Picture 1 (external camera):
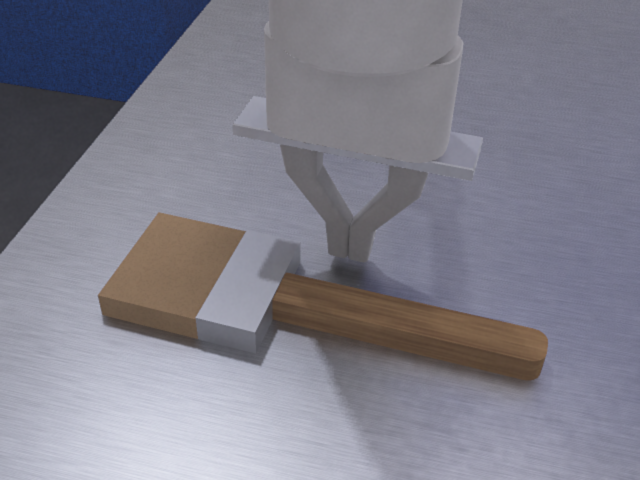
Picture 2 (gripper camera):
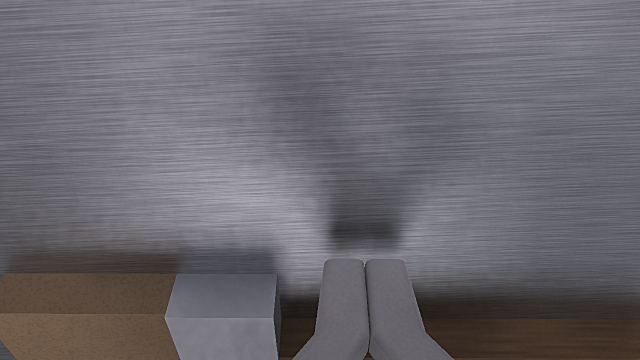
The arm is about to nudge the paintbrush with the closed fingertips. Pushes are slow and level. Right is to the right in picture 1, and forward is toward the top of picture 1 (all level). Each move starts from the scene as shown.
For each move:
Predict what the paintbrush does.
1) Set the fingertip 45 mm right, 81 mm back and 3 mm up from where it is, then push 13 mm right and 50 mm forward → It slides, and turns counterclockwise by about 20° (seen from above).
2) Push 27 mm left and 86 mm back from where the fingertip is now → It slides, and turns clockwise by about 45° (seen from above).
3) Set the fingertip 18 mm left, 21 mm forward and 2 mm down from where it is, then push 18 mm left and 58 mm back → It slides along with almost no turn.
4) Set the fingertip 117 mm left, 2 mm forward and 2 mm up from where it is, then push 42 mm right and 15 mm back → It slides along with almost no turn.
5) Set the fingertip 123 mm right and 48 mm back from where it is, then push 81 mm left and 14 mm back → It slides, and turns clockwise by about 15° (seen from above).
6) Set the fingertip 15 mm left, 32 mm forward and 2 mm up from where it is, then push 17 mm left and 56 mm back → It slides along with almost no turn.
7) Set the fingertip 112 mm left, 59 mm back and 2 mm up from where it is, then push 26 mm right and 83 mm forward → It slides, and turns clockwise by about 35° (seen from above).
